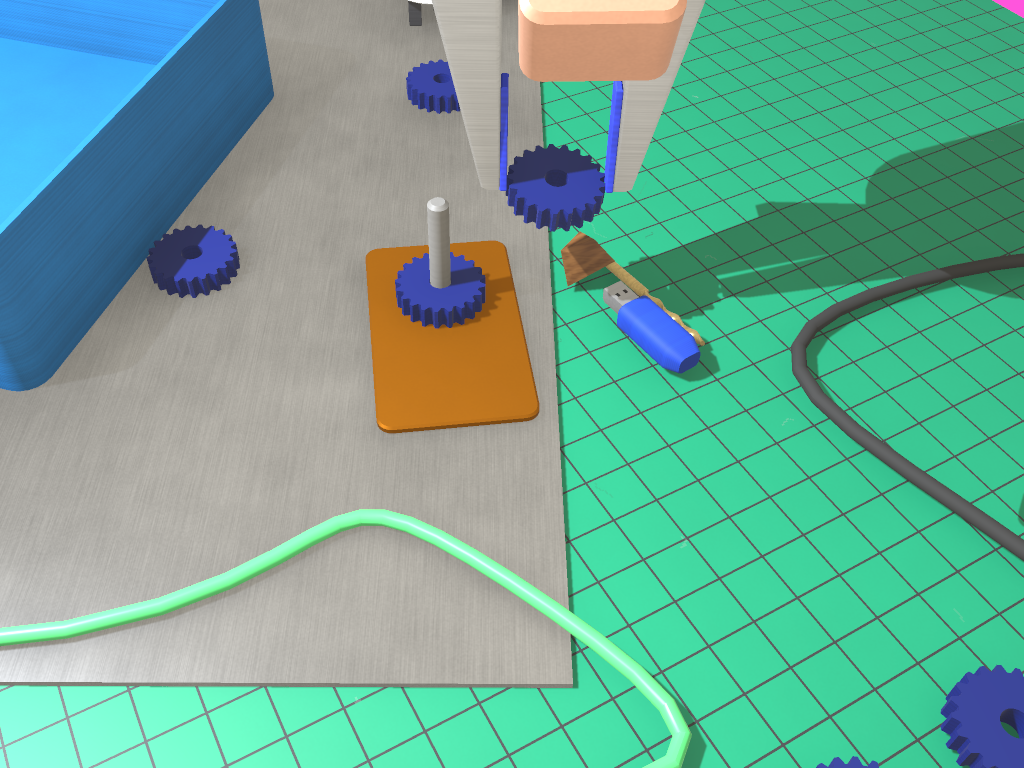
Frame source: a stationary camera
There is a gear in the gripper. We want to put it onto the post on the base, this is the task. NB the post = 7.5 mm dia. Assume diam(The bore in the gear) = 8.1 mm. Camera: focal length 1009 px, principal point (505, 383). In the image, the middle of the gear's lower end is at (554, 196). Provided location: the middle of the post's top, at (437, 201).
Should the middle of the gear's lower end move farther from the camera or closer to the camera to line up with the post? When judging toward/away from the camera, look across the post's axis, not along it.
closer
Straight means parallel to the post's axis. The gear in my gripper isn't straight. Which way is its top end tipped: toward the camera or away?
Toward the camera.
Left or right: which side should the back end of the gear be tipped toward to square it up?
Left
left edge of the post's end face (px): (430, 201)
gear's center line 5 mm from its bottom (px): (555, 185)
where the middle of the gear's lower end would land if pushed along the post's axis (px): (553, 201)
